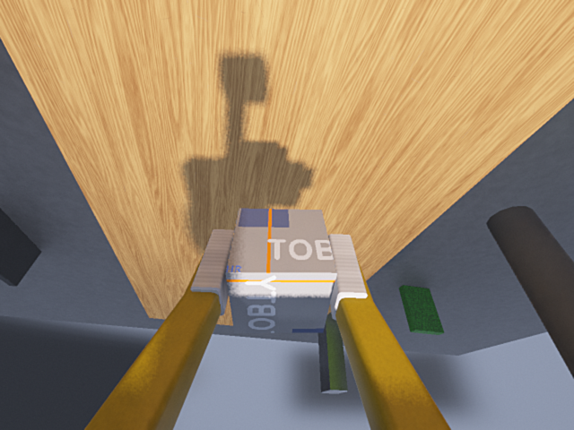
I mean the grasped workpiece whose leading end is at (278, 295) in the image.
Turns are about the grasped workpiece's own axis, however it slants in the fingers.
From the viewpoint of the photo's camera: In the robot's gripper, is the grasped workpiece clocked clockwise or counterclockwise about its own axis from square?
counterclockwise

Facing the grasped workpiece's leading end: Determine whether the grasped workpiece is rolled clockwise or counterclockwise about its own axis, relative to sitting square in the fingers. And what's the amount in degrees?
clockwise, 3 degrees

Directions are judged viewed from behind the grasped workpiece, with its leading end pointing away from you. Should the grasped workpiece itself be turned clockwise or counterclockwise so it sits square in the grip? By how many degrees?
clockwise, 3 degrees
